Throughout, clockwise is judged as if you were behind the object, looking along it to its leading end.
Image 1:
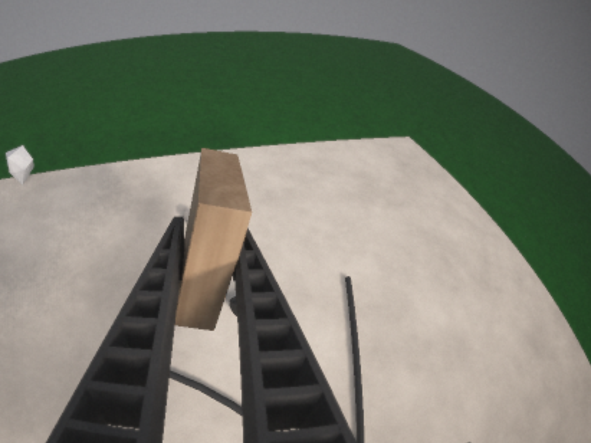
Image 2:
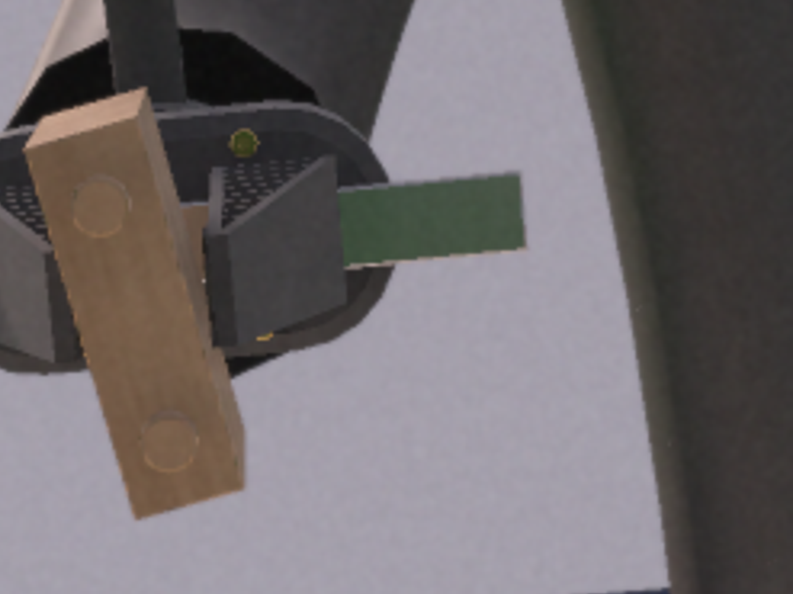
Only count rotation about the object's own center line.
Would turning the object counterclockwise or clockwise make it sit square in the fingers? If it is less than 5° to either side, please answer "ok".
counterclockwise
